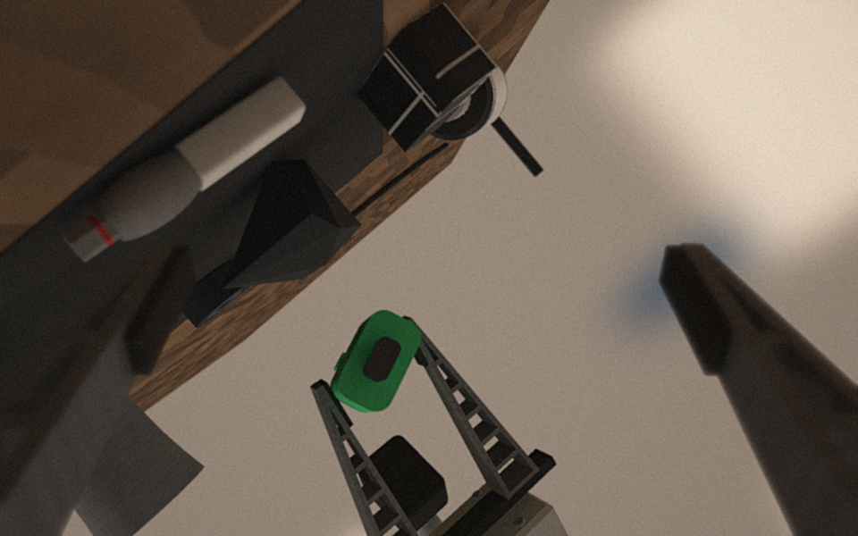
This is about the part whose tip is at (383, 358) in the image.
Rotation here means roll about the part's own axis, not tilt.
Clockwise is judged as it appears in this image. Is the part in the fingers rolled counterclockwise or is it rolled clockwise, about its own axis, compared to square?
counterclockwise

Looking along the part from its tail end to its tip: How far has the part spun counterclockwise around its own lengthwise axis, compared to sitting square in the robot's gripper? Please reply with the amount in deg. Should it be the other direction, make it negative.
-26

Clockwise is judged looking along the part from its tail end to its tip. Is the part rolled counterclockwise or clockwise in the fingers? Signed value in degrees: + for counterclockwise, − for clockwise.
-26
